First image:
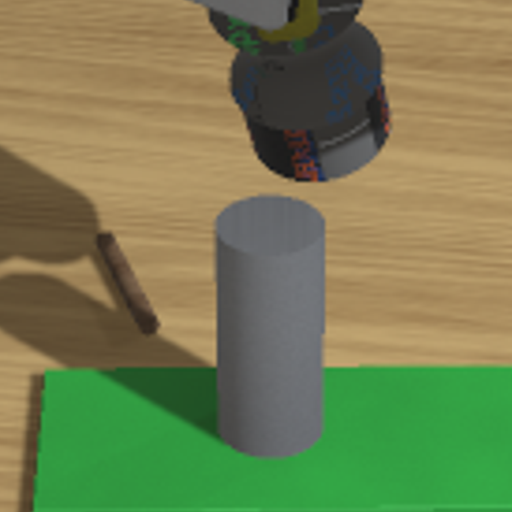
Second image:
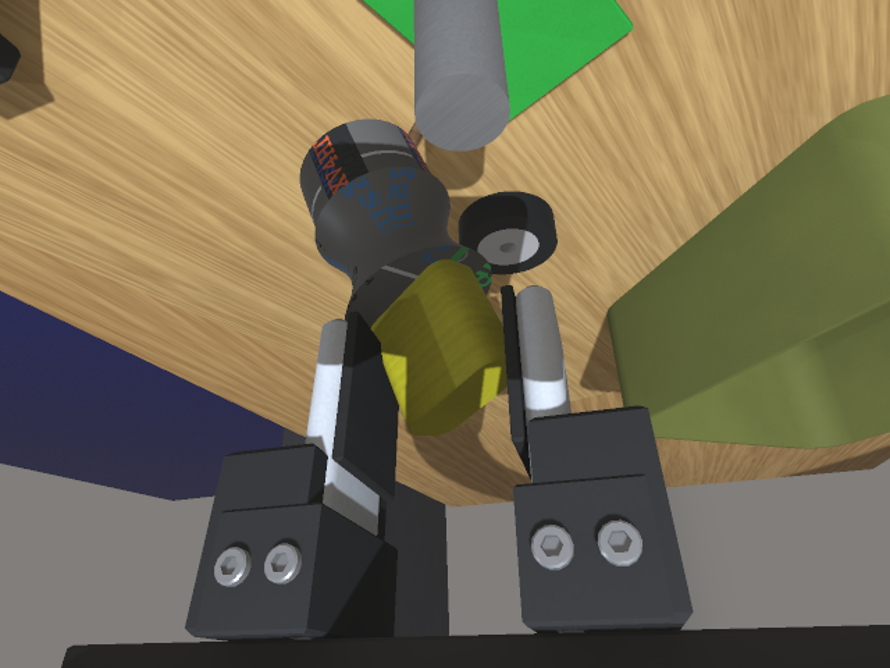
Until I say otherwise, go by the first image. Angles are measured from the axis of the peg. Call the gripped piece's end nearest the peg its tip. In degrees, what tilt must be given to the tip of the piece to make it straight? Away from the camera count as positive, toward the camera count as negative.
-18°
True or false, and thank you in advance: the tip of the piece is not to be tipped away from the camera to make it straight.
True
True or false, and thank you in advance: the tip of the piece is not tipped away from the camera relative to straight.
False
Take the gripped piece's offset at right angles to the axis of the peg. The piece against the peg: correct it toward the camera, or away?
toward the camera
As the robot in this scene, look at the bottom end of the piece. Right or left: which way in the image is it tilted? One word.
right
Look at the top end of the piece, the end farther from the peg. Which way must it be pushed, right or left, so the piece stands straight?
Right
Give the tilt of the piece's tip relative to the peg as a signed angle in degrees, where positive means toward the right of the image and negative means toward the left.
+10°
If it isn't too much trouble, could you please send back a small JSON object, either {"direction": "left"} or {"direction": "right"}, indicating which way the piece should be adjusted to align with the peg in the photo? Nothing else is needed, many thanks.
{"direction": "left"}
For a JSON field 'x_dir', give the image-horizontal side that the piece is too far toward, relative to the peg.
right
